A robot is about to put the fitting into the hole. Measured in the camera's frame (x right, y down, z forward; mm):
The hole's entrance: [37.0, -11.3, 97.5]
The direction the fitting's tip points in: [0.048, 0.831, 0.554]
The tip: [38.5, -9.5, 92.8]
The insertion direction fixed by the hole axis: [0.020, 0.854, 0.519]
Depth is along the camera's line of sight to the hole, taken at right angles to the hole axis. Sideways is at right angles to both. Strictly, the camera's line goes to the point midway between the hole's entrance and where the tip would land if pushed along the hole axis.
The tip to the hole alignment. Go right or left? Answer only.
Left
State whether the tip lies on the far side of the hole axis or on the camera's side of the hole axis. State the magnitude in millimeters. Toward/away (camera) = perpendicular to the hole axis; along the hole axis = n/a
Camera's side, 4.0 mm
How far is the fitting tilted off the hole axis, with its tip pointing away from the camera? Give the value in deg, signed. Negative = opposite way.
3
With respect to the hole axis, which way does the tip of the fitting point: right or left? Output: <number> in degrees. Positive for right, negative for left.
1
